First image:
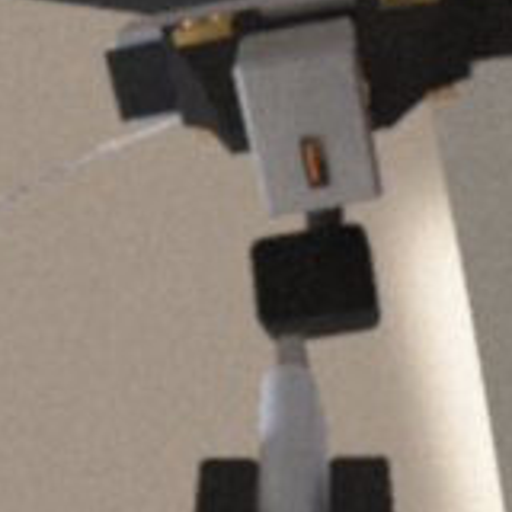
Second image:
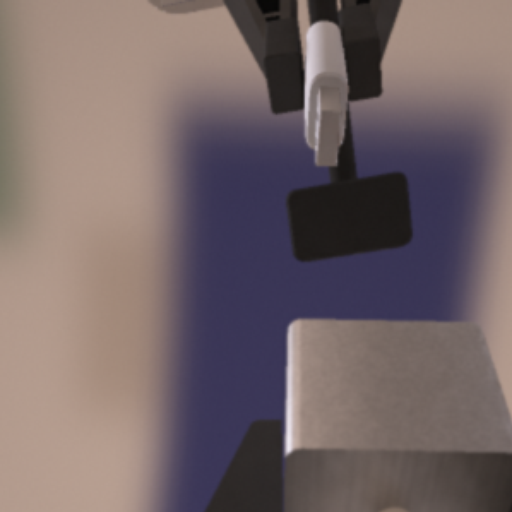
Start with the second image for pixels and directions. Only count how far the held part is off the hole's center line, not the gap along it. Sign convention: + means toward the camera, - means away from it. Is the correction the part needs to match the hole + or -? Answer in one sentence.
The correction is -.
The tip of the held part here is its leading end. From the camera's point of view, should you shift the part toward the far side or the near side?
The far side
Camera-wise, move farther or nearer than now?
Farther
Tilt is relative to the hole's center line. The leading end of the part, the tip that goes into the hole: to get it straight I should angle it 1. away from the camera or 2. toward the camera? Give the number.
2
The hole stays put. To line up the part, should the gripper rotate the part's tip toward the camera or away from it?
Rotate the tip 5° toward the camera.
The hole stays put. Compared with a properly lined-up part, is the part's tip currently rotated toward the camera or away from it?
The tip is rotated 5° away from the camera.
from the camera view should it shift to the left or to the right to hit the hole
to the right
